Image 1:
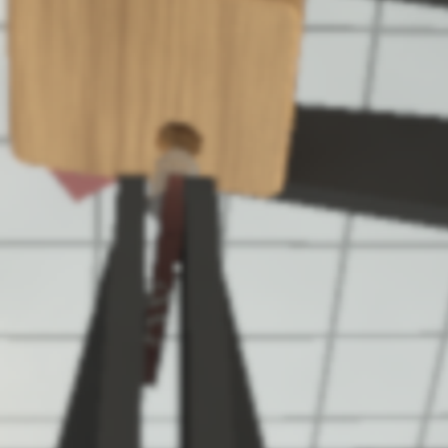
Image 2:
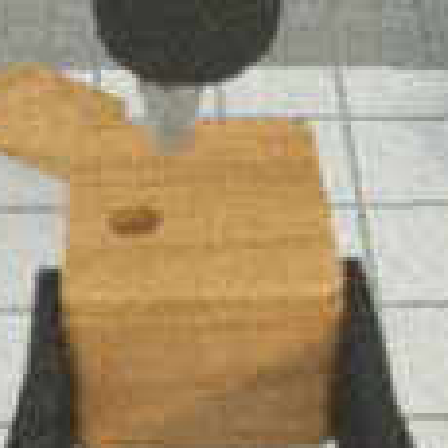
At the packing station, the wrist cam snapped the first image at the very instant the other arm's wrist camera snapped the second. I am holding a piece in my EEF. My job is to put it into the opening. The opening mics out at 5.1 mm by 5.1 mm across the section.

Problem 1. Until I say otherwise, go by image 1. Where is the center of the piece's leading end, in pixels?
(177, 160)

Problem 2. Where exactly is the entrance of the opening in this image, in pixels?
(179, 141)

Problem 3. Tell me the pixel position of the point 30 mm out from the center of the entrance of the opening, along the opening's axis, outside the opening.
(129, 330)

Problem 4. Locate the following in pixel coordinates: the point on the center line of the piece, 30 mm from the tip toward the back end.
(150, 366)

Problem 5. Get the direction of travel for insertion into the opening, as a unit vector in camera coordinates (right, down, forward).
[0.20, -0.63, 0.75]

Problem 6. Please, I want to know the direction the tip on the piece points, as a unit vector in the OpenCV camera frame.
[0.13, -0.64, 0.76]

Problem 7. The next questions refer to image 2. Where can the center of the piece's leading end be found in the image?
(172, 148)

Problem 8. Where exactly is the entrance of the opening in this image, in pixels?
(134, 220)

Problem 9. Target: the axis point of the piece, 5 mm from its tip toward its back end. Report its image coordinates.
(171, 102)

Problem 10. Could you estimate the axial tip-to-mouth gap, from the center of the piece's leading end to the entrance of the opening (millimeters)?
8.3 mm

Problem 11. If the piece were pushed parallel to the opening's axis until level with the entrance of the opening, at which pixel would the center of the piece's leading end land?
(174, 224)

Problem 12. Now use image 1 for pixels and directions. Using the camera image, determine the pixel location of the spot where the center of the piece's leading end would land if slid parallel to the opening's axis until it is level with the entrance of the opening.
(189, 114)

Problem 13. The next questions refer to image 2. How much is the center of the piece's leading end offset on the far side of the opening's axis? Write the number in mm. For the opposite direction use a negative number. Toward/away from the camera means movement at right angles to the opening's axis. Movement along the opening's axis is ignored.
-1.0

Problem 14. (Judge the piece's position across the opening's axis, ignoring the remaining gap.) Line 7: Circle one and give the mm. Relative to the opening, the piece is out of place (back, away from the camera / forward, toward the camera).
Forward, toward the camera, 1.0 mm

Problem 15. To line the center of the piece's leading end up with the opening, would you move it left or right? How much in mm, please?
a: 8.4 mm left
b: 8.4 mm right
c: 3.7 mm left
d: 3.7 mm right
c

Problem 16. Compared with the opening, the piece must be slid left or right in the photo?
Left

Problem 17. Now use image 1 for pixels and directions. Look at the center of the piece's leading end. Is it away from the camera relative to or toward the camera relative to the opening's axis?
Toward

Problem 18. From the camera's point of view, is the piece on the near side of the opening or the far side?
The near side.

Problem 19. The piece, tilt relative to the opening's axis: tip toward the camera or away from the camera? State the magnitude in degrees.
Away, 1°
